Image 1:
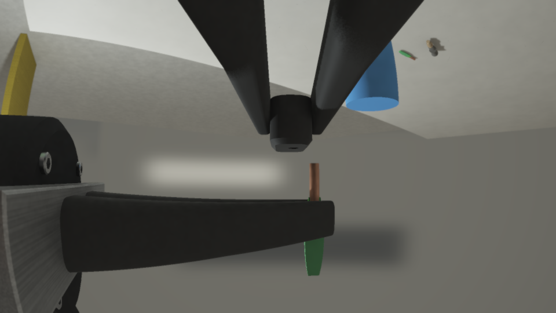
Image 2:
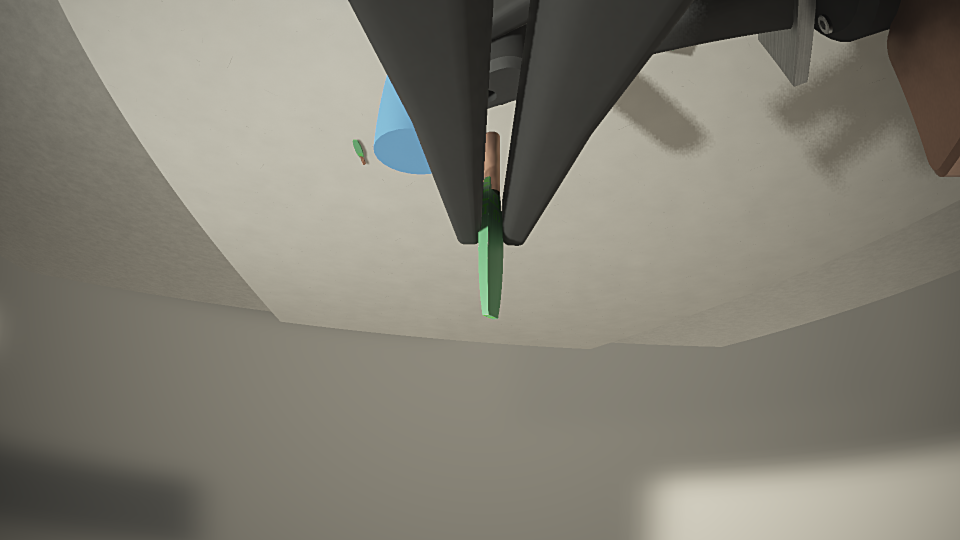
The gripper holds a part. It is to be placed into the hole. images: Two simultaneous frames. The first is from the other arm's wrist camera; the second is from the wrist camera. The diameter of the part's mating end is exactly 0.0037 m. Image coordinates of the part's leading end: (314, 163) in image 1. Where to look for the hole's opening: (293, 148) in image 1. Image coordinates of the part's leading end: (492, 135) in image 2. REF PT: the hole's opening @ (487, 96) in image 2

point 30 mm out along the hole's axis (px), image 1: (294, 231)
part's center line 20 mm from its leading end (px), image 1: (314, 217)
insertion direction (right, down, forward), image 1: [0.00, -0.99, 0.11]
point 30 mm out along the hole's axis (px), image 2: (485, 214)
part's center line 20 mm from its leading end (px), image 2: (491, 211)
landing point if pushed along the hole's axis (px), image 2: (492, 117)
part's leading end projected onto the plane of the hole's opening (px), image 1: (314, 149)
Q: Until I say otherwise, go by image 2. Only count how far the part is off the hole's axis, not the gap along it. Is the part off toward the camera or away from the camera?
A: away from the camera
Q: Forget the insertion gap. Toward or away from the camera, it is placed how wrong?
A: Too far away from the camera
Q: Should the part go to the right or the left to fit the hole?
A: It should go to the left.
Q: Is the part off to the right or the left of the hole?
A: It's off to the right.
